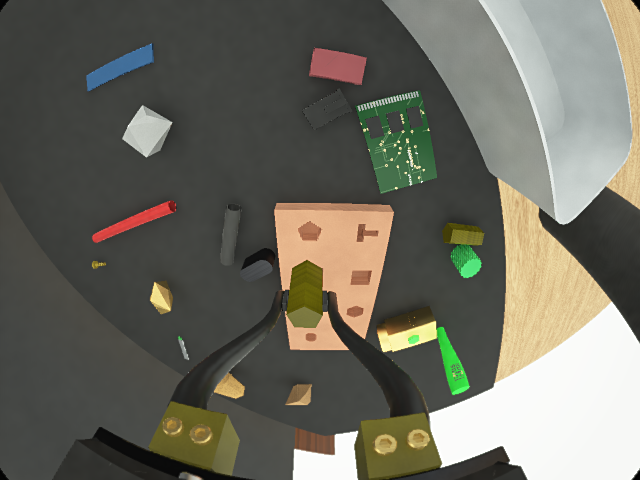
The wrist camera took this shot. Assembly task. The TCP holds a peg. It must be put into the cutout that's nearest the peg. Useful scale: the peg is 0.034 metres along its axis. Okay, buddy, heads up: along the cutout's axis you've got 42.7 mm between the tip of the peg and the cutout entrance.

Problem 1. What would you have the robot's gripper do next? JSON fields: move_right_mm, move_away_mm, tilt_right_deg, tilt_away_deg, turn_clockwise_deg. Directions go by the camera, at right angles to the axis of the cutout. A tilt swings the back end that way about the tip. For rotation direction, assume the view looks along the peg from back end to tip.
{"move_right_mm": 0.0, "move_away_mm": -0.1, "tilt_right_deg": 0, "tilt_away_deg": 0, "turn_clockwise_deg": 0}
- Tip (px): x=307, y=271
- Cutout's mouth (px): x=309, y=232
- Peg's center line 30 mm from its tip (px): x=304, y=312
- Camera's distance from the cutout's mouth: 17.5 cm
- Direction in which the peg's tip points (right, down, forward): [0.00, -0.55, 0.83]
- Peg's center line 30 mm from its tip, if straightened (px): x=304, y=312
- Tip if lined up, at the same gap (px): x=307, y=271
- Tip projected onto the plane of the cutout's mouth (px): x=309, y=232
